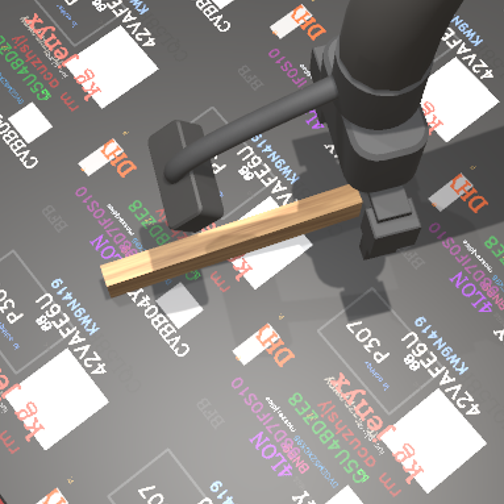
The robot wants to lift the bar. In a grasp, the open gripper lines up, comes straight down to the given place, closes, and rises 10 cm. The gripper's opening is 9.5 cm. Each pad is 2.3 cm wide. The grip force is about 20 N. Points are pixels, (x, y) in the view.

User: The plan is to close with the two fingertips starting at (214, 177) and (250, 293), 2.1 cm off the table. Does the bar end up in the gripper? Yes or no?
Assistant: Yes
